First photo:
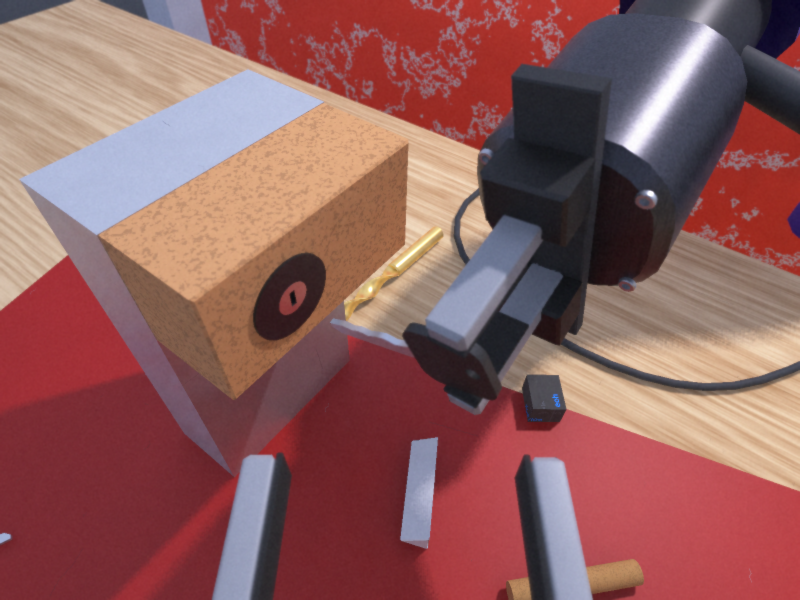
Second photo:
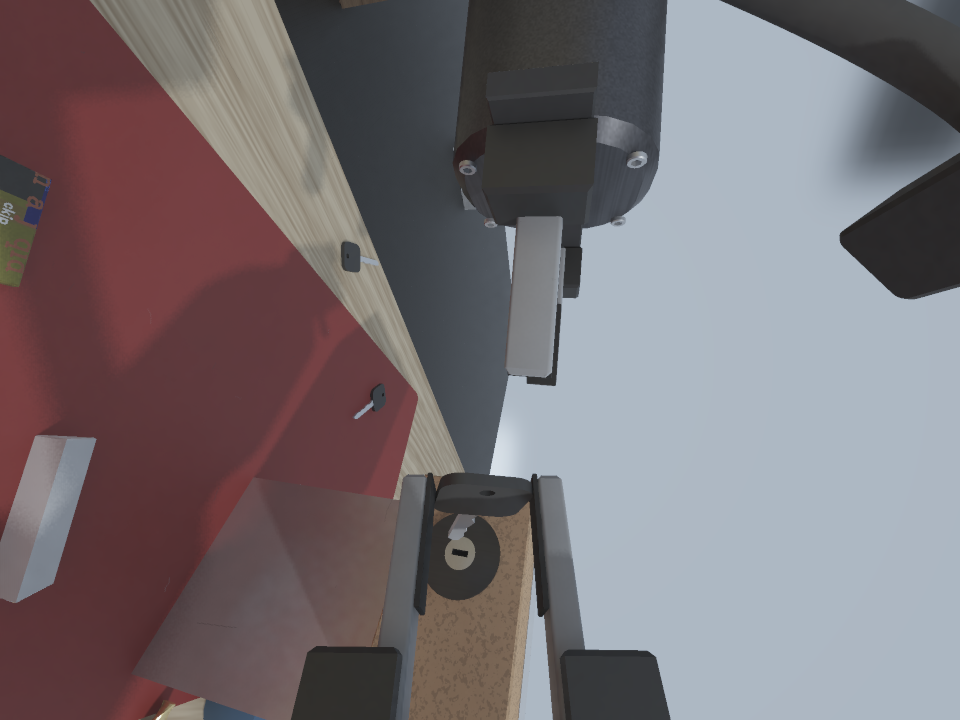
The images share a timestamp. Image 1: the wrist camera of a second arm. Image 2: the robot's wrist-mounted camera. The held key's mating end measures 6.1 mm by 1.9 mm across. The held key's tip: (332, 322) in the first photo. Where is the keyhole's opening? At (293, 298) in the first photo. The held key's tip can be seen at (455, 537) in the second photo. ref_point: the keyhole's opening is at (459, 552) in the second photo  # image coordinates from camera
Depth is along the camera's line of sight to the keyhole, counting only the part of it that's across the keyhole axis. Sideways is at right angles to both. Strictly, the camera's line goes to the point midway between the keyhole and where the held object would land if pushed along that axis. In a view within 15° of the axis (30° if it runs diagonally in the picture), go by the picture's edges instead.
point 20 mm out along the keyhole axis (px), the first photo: (340, 328)
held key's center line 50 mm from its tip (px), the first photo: (471, 368)
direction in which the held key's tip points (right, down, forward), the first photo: [-0.76, -0.20, 0.62]
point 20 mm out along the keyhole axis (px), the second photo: (449, 535)
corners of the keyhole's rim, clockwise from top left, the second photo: (452, 548), (468, 551), (467, 557), (451, 554)
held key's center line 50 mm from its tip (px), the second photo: (486, 489)
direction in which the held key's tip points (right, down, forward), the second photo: [-0.21, 0.60, 0.77]
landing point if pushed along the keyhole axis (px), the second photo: (464, 552)
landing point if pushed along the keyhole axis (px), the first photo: (291, 296)
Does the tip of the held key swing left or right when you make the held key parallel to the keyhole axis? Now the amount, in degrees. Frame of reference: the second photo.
right, 14°
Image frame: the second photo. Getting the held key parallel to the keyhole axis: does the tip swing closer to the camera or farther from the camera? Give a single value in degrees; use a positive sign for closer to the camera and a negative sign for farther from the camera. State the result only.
15
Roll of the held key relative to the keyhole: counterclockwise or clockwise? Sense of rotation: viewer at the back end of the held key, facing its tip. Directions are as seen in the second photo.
counterclockwise
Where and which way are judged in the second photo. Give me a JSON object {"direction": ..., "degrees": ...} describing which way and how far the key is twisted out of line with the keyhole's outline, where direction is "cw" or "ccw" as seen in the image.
{"direction": "ccw", "degrees": 11}
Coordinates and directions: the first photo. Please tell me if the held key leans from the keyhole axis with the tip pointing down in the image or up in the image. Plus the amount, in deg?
down, 10°
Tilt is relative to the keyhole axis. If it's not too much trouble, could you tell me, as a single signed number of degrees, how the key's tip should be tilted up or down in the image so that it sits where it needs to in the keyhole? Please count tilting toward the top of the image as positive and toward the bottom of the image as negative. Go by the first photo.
+10°
